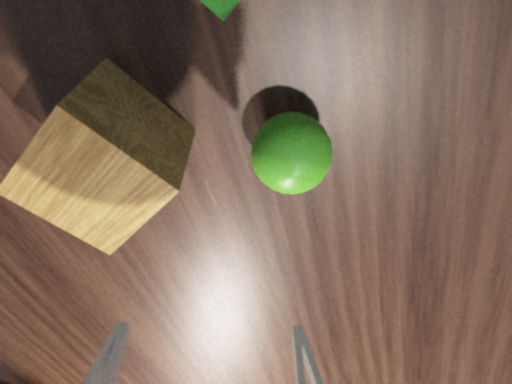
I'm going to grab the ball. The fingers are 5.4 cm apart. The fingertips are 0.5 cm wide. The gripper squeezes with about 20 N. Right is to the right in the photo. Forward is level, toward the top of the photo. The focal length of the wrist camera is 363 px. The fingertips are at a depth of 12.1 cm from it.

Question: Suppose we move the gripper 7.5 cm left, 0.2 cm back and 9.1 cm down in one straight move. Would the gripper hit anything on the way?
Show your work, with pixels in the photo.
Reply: Path of the gripper's tip: (211, 328) to (87, 177)
Height above the table: 10.8 cm to 1.7 cm
After 7.0 cm, a finger hits the cube at (54, 217).
Answer: Yes.

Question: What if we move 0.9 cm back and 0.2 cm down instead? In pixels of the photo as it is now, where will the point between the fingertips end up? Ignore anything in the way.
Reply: (213, 336)

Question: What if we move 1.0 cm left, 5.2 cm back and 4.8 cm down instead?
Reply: (207, 301)

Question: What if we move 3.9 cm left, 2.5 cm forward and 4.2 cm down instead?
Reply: (113, 192)

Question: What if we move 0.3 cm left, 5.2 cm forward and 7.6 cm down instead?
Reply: (212, 91)
